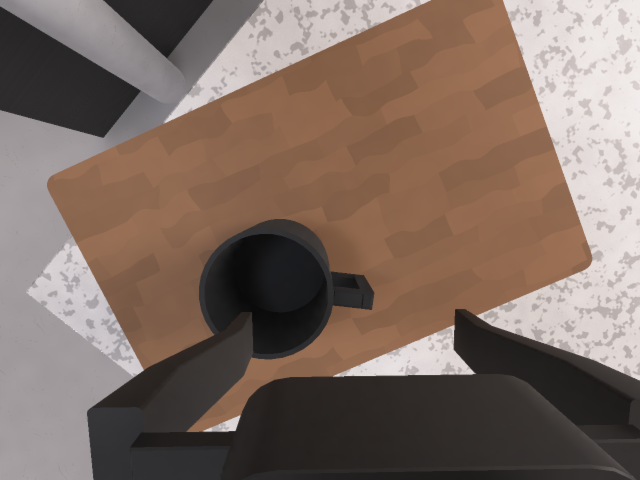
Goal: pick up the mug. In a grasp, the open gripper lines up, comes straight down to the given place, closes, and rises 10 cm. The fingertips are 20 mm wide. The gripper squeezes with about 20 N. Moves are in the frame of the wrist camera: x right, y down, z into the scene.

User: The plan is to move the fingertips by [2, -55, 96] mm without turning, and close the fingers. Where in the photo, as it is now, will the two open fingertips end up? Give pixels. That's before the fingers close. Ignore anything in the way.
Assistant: [280, 222] and [407, 220]

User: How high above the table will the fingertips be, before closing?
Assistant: 46 mm

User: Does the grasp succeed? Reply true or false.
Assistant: false
